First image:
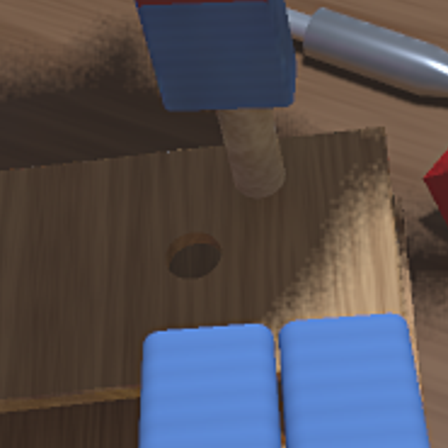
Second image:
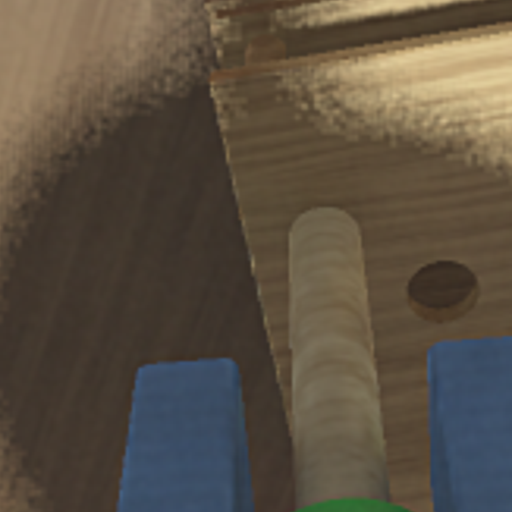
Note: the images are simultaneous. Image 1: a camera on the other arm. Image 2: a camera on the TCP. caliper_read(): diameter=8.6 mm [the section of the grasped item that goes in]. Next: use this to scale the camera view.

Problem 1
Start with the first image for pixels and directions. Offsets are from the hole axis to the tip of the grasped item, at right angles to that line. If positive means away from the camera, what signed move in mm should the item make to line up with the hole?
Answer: -10.7 mm
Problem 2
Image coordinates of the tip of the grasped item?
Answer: [259, 177]
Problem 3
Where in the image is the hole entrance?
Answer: [193, 255]
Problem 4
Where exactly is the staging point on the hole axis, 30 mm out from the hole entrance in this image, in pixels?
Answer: [159, 140]
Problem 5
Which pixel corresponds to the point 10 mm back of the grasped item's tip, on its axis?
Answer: [251, 139]
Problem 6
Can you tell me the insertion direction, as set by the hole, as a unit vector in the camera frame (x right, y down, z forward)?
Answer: [0.10, 0.65, 0.76]
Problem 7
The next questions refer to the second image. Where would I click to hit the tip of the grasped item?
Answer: [324, 238]
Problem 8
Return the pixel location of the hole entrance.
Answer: [443, 292]
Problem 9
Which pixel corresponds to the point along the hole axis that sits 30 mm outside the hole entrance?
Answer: [475, 449]
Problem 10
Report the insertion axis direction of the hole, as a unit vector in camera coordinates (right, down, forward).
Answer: [-0.08, -0.47, 0.88]
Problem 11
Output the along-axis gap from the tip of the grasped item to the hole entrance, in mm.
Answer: 1.7
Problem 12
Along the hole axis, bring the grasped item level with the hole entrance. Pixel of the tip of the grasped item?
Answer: [324, 230]
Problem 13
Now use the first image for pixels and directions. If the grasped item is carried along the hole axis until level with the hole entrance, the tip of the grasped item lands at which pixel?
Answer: [261, 183]
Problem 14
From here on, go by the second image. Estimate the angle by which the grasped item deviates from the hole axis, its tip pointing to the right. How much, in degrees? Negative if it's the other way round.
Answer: 0
